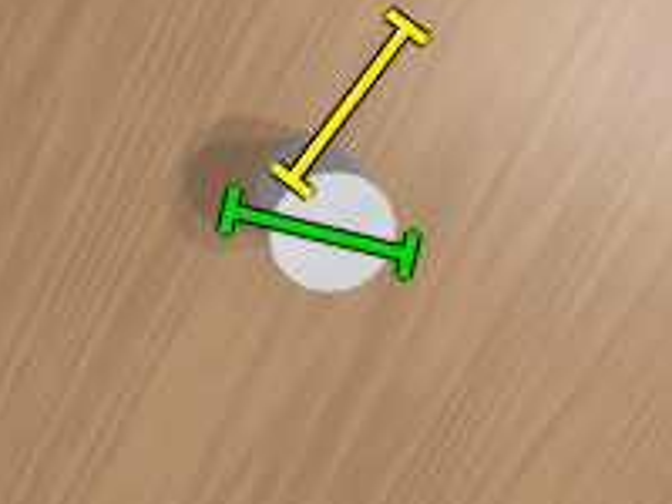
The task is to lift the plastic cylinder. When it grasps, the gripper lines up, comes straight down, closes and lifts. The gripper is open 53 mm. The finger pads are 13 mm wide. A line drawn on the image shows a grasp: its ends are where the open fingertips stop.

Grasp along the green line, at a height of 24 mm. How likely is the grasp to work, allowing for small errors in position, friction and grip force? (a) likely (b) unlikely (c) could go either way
a
